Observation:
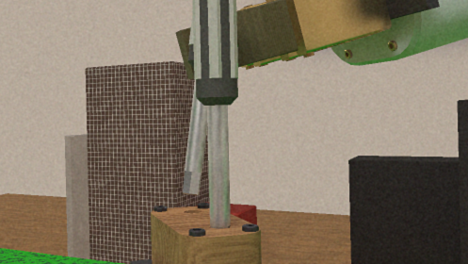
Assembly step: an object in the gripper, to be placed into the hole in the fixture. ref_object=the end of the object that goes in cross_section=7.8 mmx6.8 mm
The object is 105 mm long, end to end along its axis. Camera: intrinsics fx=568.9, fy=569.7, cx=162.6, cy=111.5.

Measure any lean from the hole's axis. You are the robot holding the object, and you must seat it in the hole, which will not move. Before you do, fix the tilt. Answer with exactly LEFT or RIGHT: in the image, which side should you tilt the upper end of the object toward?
LEFT
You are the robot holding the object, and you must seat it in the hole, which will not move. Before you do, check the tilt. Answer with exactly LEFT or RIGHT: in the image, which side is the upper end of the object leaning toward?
RIGHT
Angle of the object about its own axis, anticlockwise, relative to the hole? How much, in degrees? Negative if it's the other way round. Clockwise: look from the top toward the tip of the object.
3
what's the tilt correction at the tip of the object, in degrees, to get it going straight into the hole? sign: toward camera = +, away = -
-5°
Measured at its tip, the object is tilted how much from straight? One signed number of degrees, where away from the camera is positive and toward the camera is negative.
-5°
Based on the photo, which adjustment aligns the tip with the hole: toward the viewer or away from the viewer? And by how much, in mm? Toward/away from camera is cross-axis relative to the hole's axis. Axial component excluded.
Hard to tell from this view: somewhere between 1 mm toward and 10 mm away. A closer look or another angle would help.
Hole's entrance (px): (192, 211)
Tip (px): (190, 194)
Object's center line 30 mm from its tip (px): (198, 126)
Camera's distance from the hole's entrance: 25.4 cm
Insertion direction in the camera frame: [0.03, 1.00, 0.00]
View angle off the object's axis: 87 degrees
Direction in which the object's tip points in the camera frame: [-0.12, 0.99, -0.09]
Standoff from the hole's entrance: 8 mm
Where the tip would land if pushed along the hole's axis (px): (191, 211)
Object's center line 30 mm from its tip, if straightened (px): (189, 126)
